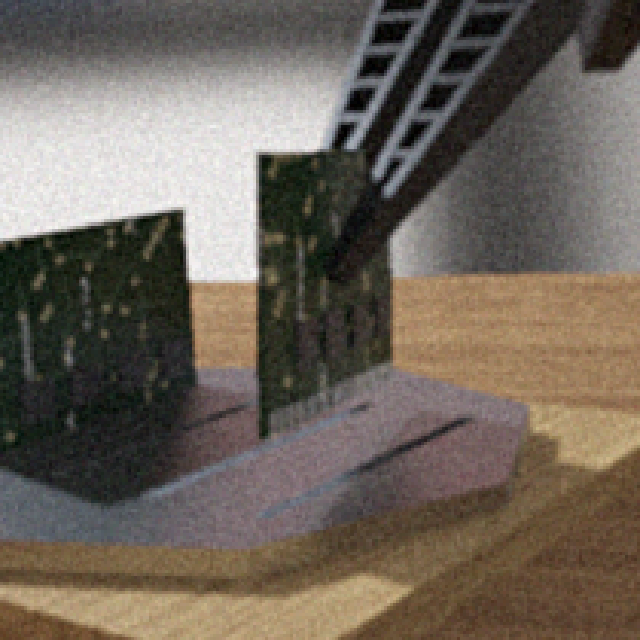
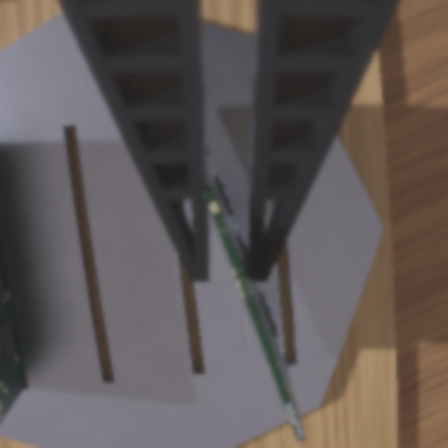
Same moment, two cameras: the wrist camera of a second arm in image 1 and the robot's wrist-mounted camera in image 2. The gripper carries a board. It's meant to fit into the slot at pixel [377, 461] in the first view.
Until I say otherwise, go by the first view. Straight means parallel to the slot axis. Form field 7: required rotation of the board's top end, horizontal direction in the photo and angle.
Left, 3°
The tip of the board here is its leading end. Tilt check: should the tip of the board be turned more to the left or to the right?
right
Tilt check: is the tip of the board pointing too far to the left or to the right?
left
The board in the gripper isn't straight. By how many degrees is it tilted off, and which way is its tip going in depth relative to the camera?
3°, tip toward the camera
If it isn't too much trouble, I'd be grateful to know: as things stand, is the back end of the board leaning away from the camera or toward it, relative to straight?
Away
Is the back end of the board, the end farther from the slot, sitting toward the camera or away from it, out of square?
Away from it
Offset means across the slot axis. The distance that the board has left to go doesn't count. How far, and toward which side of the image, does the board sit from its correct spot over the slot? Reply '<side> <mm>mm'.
left 7mm
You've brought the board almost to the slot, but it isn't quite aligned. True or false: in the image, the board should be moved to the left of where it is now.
False
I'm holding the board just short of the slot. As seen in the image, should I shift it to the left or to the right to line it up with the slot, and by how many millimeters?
To the right, 7 mm
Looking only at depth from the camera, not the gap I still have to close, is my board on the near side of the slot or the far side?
It's on the far side.
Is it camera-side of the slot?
No.
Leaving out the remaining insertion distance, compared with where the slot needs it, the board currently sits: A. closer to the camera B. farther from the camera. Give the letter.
B
